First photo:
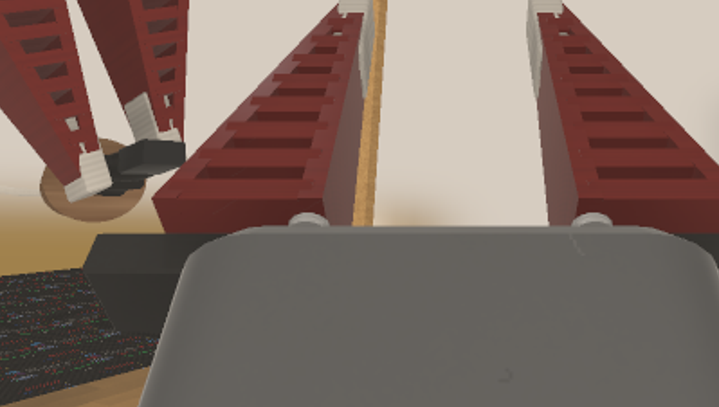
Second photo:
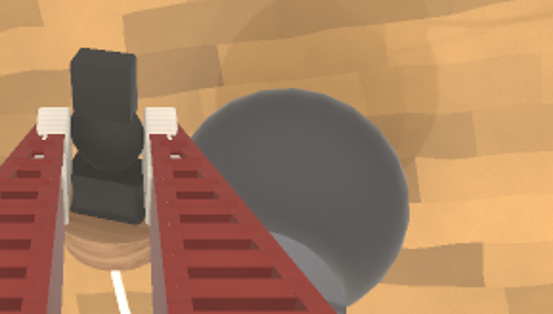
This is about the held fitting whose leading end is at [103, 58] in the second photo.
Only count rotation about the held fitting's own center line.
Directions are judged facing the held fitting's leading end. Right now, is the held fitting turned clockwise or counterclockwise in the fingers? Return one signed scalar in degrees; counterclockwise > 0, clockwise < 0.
-19
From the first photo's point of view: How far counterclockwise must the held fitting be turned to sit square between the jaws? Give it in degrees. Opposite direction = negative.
19
